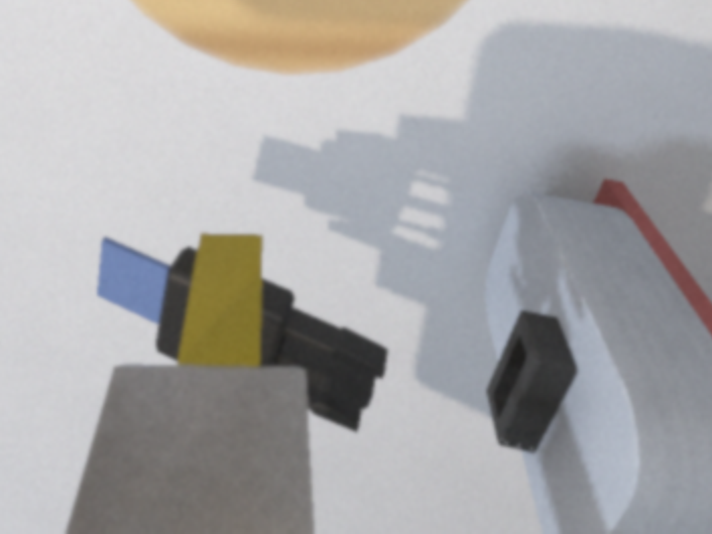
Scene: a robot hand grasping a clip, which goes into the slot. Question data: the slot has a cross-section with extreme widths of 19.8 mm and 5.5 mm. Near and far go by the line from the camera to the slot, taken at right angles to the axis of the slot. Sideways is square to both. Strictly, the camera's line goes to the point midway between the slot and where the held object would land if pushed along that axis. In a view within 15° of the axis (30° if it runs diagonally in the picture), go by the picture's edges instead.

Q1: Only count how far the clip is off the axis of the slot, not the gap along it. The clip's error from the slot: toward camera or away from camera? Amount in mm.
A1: Toward camera, 18.5 mm.

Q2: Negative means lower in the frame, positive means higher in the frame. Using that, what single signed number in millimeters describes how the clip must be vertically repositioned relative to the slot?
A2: +7.3 mm

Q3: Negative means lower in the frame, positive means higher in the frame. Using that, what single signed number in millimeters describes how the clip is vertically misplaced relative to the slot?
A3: -7.3 mm

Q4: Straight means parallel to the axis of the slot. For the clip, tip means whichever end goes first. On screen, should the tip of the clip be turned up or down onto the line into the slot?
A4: up

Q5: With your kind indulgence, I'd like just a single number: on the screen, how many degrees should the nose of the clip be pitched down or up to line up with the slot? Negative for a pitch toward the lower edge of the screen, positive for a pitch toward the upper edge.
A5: +11°

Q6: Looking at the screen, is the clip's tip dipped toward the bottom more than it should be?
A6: Yes
